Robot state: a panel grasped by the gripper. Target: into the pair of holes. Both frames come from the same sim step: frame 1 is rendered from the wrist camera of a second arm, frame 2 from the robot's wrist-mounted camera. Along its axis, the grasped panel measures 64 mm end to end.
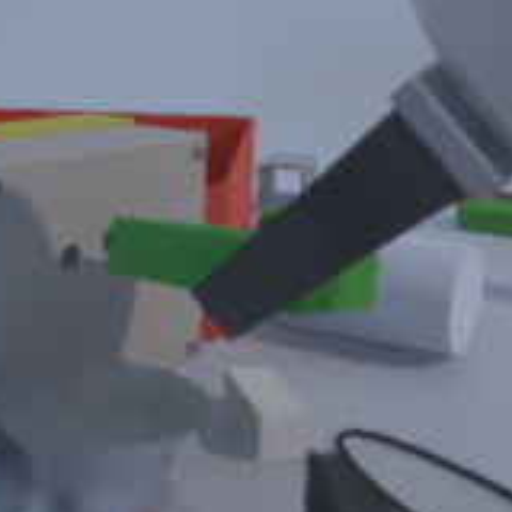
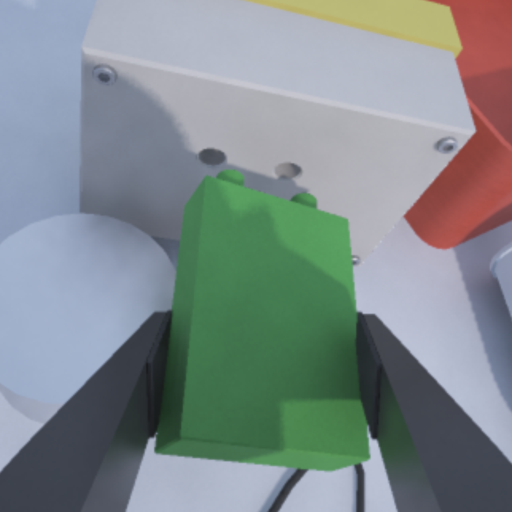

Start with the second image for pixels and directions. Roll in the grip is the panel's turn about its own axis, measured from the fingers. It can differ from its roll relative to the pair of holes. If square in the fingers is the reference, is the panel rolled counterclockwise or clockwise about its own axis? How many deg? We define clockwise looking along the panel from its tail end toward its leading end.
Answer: Clockwise, 26.6°

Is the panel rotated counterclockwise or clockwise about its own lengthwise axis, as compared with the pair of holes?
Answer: Clockwise

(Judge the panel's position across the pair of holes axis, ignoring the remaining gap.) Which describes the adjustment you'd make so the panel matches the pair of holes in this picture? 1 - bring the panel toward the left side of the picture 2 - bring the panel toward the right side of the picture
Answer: 1

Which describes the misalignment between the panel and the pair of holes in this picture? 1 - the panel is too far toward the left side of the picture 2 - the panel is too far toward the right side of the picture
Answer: 2

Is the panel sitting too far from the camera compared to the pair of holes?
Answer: No

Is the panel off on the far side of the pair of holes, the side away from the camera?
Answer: No
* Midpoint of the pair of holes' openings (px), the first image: [97, 251]
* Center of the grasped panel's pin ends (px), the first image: [133, 241]
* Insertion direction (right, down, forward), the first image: [-0.79, -0.15, 0.59]
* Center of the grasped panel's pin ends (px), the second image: [268, 188]
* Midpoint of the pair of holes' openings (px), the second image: [250, 165]
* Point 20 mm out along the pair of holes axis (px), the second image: [247, 226]
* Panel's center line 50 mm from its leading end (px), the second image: [265, 381]
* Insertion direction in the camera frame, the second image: [0.00, -0.80, 0.60]
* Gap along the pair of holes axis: 10 mm
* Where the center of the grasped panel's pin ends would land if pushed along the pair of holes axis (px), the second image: [268, 159]
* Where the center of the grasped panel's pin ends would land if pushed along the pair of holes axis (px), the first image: [107, 235]
